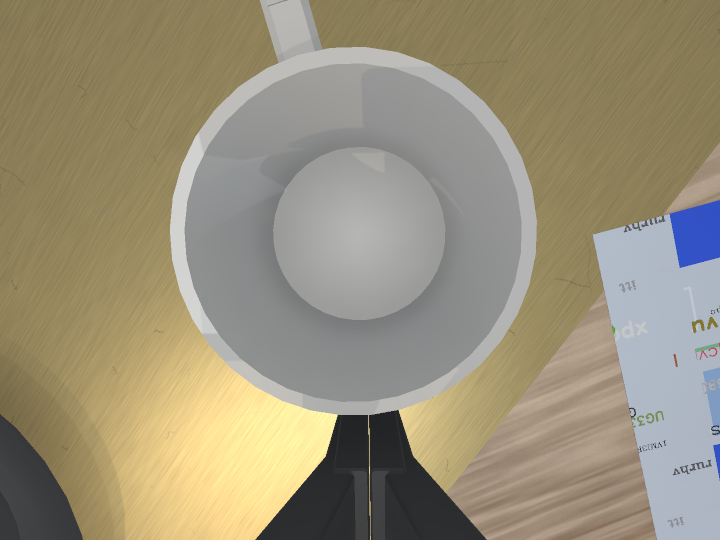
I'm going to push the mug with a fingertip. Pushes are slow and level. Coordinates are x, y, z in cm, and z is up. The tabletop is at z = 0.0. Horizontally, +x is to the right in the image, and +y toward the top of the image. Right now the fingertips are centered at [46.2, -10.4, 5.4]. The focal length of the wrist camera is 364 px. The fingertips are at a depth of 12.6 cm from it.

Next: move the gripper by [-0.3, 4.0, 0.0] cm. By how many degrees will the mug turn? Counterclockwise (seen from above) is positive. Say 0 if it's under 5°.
0

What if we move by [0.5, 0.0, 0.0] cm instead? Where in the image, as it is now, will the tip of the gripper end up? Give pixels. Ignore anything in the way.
[383, 433]

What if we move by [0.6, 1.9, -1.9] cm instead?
[384, 360]
